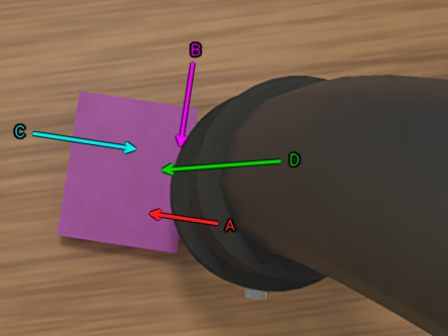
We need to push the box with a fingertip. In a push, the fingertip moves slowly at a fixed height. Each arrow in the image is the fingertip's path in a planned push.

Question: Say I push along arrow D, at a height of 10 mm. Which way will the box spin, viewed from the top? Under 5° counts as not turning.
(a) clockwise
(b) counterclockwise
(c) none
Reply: c
